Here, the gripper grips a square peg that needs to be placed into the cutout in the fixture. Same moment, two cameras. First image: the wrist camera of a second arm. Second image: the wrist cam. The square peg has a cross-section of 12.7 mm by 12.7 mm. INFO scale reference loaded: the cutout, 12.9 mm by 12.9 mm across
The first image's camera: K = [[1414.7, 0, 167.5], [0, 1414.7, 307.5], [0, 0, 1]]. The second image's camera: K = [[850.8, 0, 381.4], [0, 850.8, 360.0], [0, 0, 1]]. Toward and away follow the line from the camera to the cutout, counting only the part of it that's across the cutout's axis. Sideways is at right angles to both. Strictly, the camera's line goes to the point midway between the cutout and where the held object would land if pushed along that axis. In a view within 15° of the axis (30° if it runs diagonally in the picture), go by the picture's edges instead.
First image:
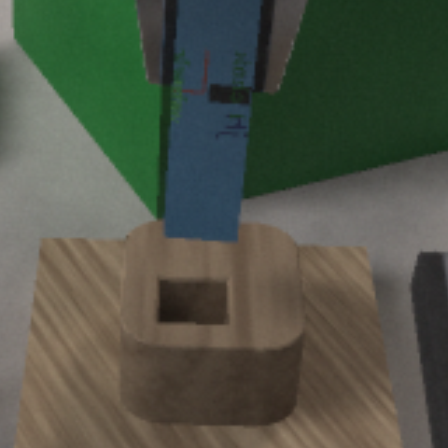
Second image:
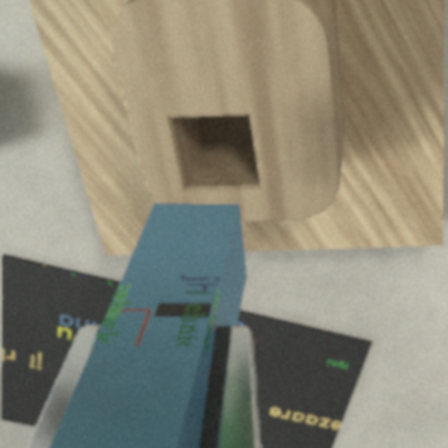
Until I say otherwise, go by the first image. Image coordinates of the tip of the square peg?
(201, 220)

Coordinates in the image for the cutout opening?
(193, 300)

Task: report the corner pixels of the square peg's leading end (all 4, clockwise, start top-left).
(167, 198), (238, 204), (237, 242), (163, 237)

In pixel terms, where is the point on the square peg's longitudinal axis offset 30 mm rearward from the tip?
(214, 62)

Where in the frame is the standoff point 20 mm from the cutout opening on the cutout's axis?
(198, 211)

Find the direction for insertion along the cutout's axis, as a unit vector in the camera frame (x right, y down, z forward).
[-0.03, 0.78, 0.62]

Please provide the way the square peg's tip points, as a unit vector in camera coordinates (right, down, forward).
[-0.06, 0.81, 0.58]

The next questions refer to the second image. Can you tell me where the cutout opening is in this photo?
(216, 153)

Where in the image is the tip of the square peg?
(201, 241)

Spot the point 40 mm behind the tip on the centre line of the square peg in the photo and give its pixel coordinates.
(147, 414)

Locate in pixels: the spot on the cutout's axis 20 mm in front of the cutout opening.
(195, 216)

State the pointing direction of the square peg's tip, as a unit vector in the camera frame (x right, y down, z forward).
[-0.01, -0.61, 0.79]

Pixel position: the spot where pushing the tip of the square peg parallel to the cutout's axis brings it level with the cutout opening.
(222, 174)

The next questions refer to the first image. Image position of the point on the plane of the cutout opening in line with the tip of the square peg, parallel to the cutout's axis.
(196, 313)

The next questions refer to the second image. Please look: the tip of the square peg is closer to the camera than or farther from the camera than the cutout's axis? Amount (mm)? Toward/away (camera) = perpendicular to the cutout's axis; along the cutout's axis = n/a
Farther, 3.4 mm

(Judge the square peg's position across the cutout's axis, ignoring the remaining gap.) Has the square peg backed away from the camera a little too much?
Yes

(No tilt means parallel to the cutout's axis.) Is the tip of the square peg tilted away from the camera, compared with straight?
Yes

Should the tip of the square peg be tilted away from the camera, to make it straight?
No

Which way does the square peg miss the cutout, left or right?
right

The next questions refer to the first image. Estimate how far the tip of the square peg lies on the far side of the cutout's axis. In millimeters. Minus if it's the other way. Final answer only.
-3.9

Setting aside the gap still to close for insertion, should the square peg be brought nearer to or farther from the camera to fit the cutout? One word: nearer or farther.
farther

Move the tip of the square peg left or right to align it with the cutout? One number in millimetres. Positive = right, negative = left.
-0.5

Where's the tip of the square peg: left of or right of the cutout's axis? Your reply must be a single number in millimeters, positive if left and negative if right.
-0.5
